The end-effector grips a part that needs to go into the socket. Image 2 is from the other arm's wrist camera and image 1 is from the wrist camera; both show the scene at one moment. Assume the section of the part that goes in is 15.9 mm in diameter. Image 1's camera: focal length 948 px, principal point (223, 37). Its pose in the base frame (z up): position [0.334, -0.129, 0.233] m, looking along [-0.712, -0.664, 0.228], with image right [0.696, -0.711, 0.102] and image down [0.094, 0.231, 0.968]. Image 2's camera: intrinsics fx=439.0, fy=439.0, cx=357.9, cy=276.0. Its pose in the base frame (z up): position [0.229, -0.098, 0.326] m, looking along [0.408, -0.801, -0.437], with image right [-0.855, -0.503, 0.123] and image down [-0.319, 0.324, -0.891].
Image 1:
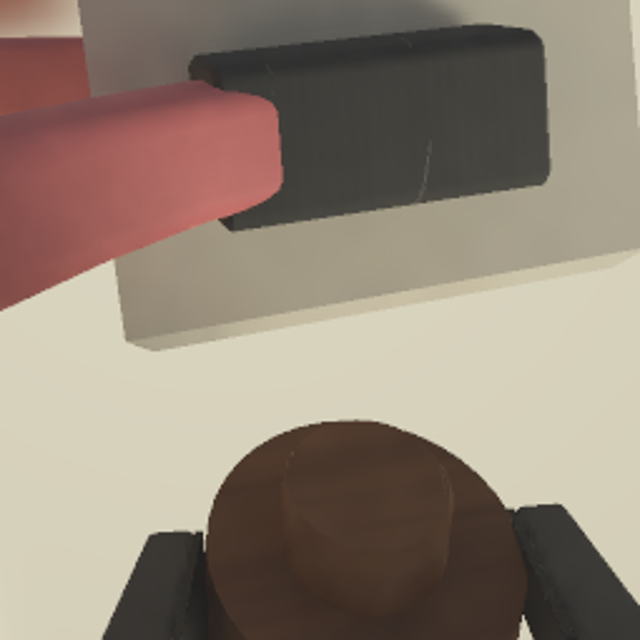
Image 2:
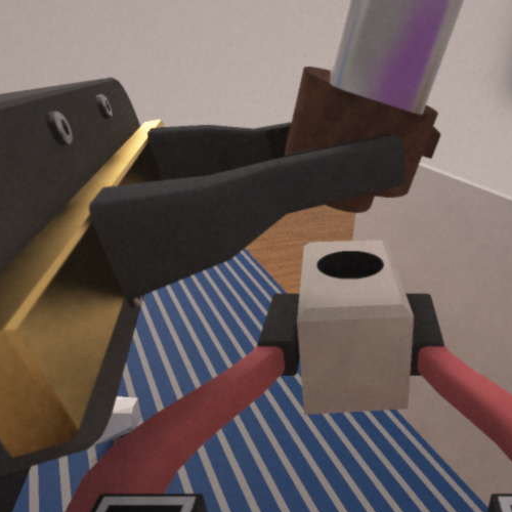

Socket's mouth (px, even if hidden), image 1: (382, 258)
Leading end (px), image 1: (367, 480)
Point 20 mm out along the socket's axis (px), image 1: (404, 456)
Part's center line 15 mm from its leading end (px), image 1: (359, 592)
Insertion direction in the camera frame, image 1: [-0.12, -0.99, -0.10]
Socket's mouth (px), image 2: (350, 263)
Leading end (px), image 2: (339, 198)
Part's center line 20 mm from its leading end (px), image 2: (364, 117)
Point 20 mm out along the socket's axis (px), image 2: (349, 193)
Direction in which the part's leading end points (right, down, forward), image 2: [-0.30, 0.83, 0.47]
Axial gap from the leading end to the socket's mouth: 19.9 mm
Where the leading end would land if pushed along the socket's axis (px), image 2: (341, 271)
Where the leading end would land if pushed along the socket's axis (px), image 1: (344, 276)
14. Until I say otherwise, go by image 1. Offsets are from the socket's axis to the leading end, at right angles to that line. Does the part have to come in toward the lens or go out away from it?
out
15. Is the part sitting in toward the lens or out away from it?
in
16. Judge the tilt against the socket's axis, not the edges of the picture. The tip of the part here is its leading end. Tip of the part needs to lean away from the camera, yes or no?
Yes
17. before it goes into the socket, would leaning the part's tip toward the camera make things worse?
yes
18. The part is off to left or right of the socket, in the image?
Left
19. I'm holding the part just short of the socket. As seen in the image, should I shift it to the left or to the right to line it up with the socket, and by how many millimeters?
To the right, 3.7 mm
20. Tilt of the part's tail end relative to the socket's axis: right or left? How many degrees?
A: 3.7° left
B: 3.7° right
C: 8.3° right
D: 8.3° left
D
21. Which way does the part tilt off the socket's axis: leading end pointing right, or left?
Right
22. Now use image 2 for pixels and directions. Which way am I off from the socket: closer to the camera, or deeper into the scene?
Closer to the camera.
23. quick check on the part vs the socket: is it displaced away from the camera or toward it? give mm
toward the camera, 4.7 mm
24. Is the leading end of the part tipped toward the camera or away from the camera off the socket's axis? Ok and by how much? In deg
Away, 3.5°
